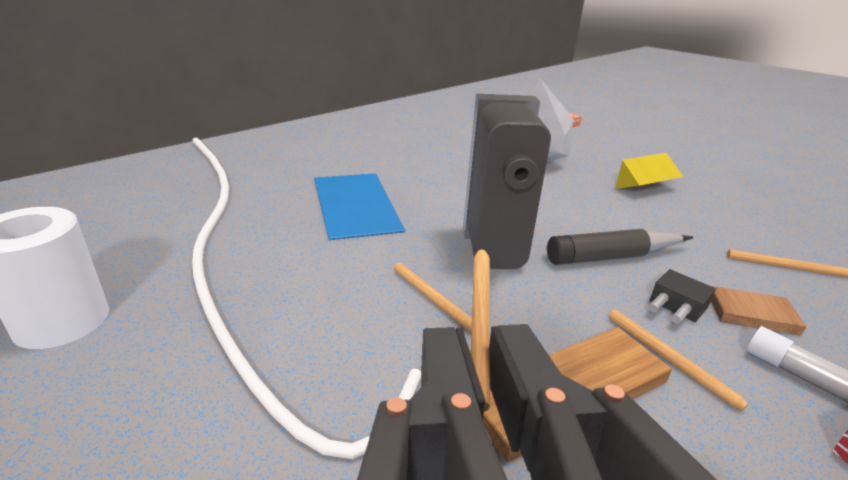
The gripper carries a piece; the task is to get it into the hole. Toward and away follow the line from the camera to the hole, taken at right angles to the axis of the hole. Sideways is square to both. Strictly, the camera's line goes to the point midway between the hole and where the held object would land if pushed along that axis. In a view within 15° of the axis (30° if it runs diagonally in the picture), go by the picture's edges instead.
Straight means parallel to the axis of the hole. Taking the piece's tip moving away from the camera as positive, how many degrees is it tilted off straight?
-3°
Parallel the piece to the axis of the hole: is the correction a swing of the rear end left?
No
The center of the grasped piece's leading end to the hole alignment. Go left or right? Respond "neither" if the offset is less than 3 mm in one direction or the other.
Right
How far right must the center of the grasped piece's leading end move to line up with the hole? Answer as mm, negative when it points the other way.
28.0
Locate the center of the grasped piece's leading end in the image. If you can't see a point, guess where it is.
(481, 253)
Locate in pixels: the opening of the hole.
(521, 174)
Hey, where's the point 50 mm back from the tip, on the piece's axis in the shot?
(480, 353)
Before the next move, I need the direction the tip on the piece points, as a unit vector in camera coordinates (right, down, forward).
[0.11, -0.59, 0.80]
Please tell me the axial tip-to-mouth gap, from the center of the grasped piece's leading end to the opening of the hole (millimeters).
69.8 mm
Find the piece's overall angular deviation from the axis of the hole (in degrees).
10°
